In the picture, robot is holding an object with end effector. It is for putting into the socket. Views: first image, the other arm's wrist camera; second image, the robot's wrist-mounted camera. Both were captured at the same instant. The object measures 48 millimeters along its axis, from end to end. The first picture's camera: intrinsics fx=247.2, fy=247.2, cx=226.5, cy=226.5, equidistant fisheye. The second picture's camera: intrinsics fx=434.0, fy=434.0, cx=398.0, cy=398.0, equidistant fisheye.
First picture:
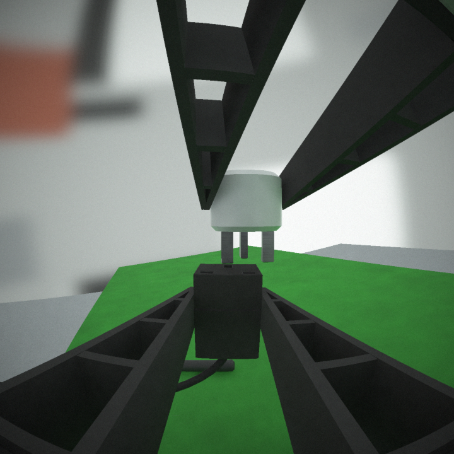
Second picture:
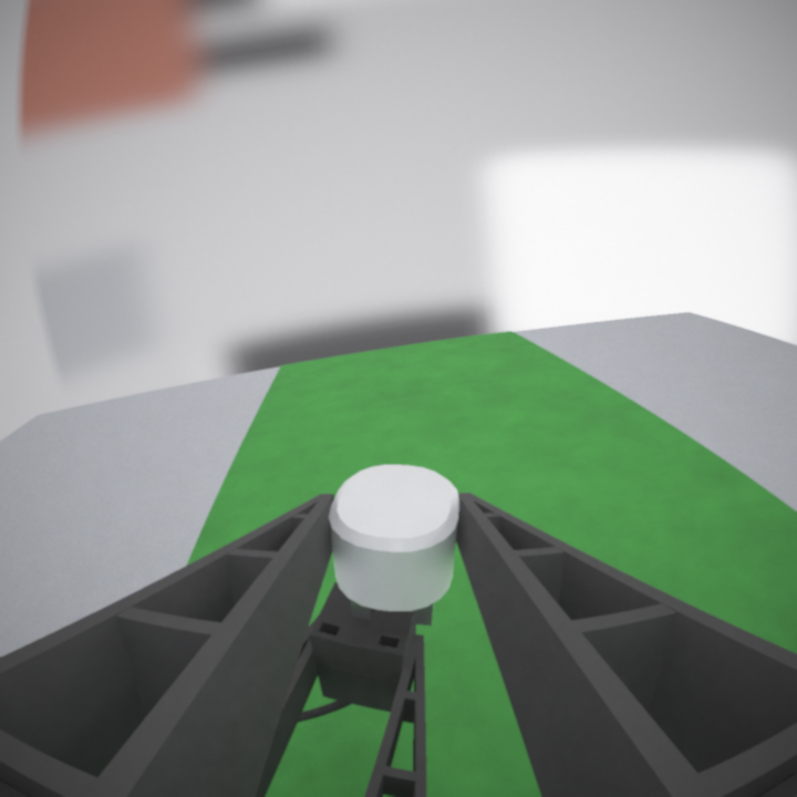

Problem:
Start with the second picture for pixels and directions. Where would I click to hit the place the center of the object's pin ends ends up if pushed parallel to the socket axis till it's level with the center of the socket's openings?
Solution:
[396, 606]
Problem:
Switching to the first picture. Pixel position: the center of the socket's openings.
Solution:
[228, 268]
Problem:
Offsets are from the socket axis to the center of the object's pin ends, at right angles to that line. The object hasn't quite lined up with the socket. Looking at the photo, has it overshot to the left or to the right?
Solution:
It has overshot to the right.
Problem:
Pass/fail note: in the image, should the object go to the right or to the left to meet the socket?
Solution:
To the left
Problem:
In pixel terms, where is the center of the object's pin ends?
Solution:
[245, 259]
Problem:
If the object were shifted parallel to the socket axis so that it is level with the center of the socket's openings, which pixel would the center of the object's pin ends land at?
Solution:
[245, 266]
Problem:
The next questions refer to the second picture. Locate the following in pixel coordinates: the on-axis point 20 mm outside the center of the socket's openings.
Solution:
[364, 579]
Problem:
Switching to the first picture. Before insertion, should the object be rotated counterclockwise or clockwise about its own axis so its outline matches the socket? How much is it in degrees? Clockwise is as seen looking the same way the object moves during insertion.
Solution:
clockwise, 4 degrees
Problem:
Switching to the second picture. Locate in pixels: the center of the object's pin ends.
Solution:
[396, 599]
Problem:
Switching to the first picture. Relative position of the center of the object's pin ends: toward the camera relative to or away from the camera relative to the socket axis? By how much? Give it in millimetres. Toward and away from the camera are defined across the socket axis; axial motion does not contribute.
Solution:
away, 7.9 mm
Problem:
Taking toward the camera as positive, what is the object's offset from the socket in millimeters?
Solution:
-7.9 mm
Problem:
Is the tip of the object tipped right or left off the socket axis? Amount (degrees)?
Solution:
right, 1 degree
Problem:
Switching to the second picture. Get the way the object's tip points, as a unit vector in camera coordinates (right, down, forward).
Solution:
[0.00, 0.93, 0.37]
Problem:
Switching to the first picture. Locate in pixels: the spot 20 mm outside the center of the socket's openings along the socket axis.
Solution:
[228, 232]
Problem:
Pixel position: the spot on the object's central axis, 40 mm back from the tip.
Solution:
[244, 190]
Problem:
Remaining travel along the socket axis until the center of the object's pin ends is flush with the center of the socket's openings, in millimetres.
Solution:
3.8 mm
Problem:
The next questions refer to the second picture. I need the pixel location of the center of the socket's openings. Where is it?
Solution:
[365, 615]
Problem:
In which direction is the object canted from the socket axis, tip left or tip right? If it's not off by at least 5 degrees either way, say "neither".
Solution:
neither
